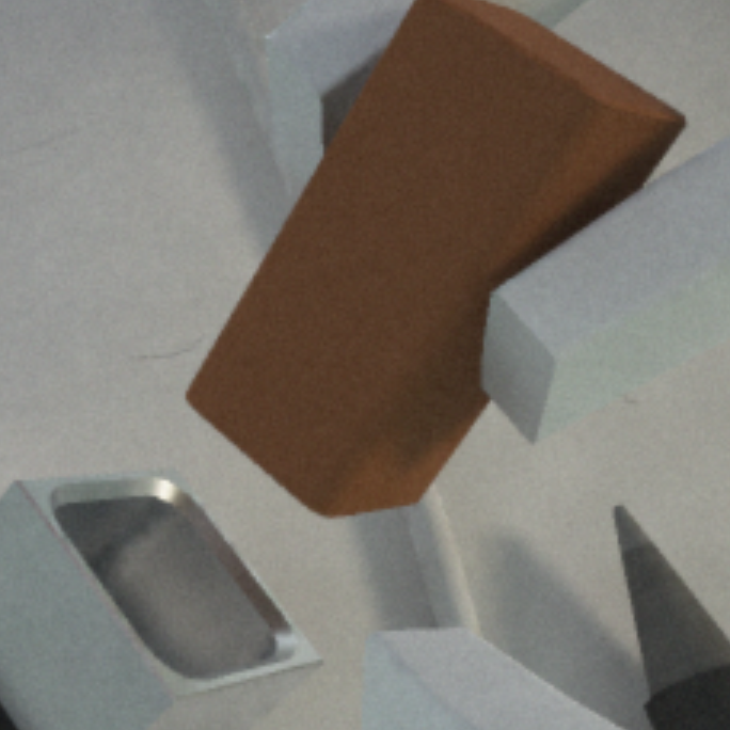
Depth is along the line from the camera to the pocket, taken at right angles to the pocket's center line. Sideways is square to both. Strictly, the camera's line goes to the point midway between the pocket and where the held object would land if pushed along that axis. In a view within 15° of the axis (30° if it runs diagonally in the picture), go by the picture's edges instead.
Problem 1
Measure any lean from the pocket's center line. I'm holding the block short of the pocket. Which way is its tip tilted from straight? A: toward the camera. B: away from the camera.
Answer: A
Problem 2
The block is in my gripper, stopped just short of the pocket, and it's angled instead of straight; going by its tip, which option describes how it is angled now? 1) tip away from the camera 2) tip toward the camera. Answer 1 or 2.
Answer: 2
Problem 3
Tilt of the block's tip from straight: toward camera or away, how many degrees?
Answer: Toward, 2°
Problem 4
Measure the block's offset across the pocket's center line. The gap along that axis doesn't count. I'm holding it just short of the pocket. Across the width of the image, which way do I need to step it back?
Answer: To the left.
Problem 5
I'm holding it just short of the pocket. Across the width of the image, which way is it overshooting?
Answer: To the right.
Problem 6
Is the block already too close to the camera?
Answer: No
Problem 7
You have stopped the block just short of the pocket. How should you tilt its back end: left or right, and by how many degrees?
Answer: Right, 11°
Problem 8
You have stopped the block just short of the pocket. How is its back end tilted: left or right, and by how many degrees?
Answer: Left, 11°
